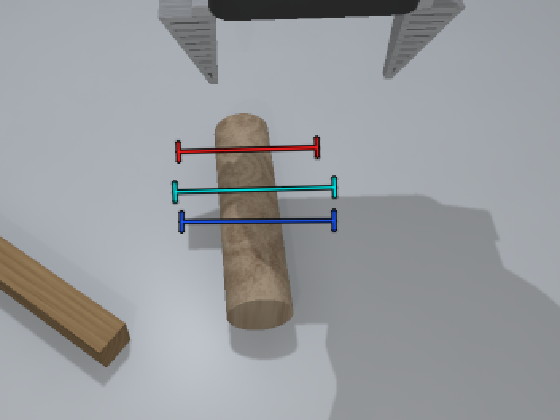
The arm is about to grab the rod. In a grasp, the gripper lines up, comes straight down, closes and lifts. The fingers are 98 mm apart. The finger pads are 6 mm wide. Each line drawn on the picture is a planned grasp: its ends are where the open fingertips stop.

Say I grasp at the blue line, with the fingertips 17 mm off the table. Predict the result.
It's held firmly, and lifts cleanly.
